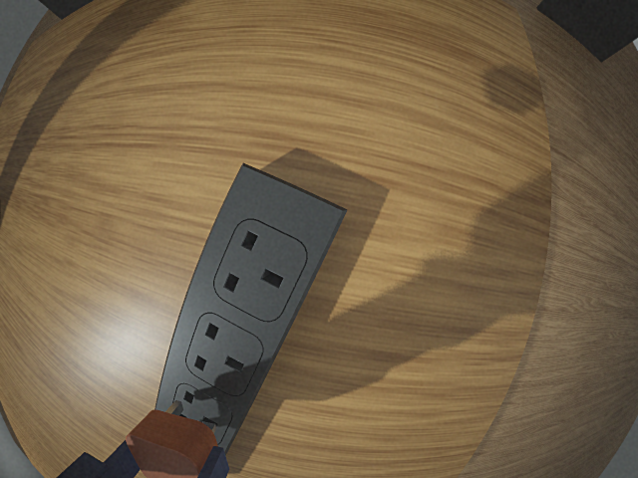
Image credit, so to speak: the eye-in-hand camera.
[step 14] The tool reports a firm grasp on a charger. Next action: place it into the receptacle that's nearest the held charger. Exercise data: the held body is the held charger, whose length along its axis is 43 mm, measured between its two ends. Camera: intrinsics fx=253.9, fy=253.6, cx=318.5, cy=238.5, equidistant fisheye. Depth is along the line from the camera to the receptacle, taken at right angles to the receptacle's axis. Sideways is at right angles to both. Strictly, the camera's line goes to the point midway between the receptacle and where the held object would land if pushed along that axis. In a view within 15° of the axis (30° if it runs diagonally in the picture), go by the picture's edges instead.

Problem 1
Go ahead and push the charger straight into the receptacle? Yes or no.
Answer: No. Twist the charger 26 deg clockwise, as seen from its rear end. Shift the charger 2 mm to the left and 3 mm away from the viewer. Then guide it straight in.

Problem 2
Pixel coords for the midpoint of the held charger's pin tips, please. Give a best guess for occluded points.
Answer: [198, 422]

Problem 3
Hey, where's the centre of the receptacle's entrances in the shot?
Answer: [198, 416]

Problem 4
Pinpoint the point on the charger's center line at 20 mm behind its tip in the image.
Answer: [184, 443]

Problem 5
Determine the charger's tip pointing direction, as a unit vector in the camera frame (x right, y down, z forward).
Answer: [0.00, 0.00, 1.00]

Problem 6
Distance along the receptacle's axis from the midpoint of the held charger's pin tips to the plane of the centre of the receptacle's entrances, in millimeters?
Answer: 7 mm

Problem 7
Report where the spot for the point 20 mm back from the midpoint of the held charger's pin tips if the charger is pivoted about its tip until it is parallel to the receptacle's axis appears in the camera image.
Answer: [183, 442]

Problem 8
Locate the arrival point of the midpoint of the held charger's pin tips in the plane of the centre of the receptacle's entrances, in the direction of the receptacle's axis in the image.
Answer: [202, 415]
